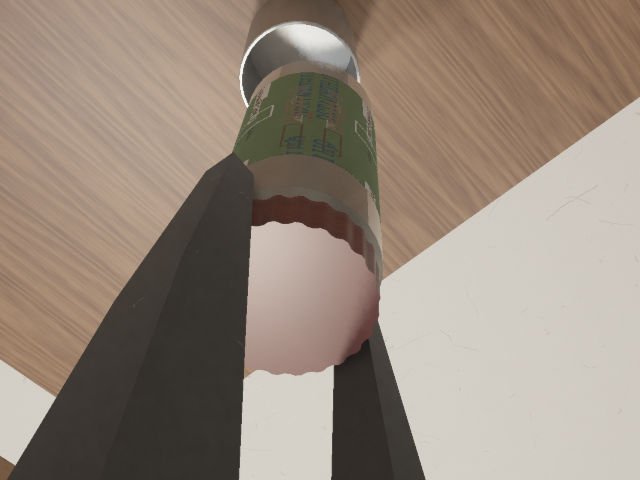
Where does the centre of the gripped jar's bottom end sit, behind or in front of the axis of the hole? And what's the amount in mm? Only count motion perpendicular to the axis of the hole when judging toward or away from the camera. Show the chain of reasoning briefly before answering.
Leading end at [310, 121], hole at [299, 82]
Gap along the axis ≈ 39.2 mm
Pushed straight in, it lands at [310, 82]
Its miss has a component of 0.1 px away from the viewer
Scale that way ≈ 2.47 px/mm
Offset = 0.1 / 2.47 = 0.0 mm
=> 0.0 mm
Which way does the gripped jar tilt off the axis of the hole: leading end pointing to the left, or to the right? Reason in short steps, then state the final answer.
Leading end at [310, 121]
50 mm back along its center line: [301, 185]
If it were straight, that would be at [310, 186]
The difference has a component of 9.0 px to the left
At about 3.47 px/mm, that's 9.0 / 3.47 = 2.6 mm
Its rear end leans asin(2.6 / 50) = 3° that way, so its leading end points to the right
=> right
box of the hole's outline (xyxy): [241, 24, 356, 135]
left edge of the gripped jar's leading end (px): [253, 118]
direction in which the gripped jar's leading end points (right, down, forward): [0.03, -0.52, 0.86]
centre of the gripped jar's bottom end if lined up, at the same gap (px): [298, 120]
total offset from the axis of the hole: 4.2 mm
